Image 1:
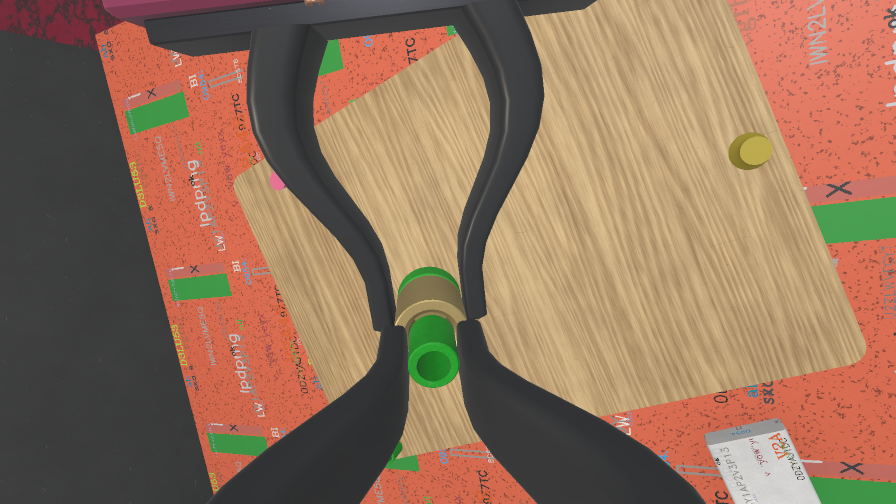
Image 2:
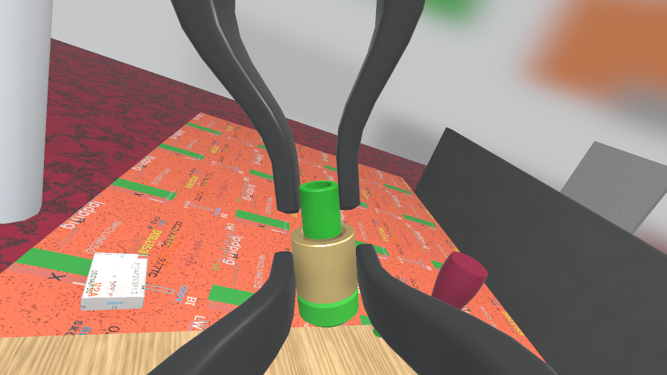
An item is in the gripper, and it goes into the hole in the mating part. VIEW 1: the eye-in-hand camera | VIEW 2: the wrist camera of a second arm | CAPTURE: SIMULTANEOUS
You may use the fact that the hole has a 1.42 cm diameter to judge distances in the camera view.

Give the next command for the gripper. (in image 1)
It's lined up and straight, so slide it straight in.
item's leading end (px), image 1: (431, 335)
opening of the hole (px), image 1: (431, 335)
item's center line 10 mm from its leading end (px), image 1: (432, 352)
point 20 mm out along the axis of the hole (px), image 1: (433, 370)
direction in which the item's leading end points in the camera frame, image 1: [-0.06, -0.29, 0.95]
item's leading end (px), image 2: (322, 231)
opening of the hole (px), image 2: (322, 231)
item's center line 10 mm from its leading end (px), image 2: (320, 205)
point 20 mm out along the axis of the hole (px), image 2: (318, 178)
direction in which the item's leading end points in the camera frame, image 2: [0.07, 0.96, 0.26]
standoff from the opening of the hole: 0.2 mm
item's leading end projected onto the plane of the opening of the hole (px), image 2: (322, 231)
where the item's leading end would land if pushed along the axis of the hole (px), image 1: (431, 335)
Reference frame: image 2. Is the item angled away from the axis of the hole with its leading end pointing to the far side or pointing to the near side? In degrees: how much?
0.0°
